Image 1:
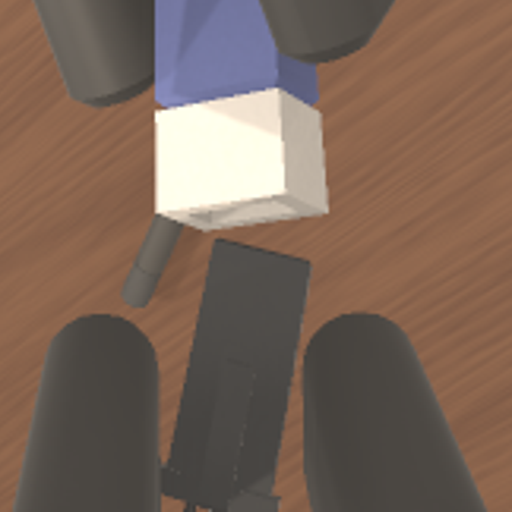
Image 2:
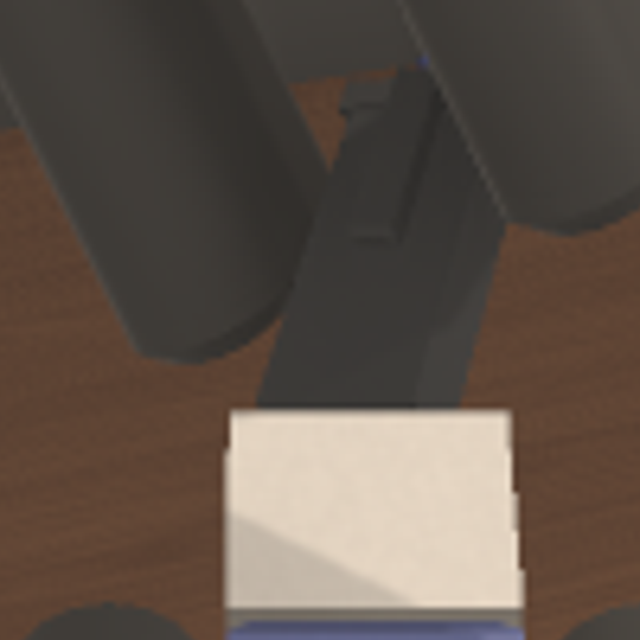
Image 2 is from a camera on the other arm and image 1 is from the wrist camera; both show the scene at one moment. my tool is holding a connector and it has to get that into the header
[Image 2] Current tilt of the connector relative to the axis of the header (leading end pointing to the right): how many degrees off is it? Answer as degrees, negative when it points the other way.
-16
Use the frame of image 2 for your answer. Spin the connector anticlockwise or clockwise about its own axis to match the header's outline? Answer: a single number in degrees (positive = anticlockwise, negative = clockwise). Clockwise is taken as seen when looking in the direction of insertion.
25
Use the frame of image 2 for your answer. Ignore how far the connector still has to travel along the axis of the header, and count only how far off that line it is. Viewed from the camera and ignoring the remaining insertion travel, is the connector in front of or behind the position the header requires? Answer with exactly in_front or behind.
behind
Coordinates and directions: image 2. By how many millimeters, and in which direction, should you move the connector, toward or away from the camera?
2.5 mm toward the camera
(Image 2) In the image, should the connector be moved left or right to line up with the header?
Right
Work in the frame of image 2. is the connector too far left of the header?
yes
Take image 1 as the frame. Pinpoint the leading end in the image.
(264, 250)
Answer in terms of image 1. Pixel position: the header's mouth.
(242, 213)
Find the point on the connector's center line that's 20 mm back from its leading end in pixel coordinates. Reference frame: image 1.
(218, 489)
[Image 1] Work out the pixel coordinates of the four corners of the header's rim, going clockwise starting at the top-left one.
(186, 214), (275, 201), (299, 211), (211, 224)
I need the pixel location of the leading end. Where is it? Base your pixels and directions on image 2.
(348, 435)
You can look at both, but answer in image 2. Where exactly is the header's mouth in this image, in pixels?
(365, 463)
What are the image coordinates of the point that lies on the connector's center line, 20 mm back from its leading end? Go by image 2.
(439, 123)
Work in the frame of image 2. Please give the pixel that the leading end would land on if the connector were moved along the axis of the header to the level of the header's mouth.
(349, 490)
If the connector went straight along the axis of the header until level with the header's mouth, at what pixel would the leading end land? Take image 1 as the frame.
(262, 217)
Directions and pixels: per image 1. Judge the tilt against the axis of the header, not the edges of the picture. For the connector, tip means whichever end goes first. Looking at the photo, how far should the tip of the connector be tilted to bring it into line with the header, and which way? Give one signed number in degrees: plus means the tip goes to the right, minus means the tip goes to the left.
-15°
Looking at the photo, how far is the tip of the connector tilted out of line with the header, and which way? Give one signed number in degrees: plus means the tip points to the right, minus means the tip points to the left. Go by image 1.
15°
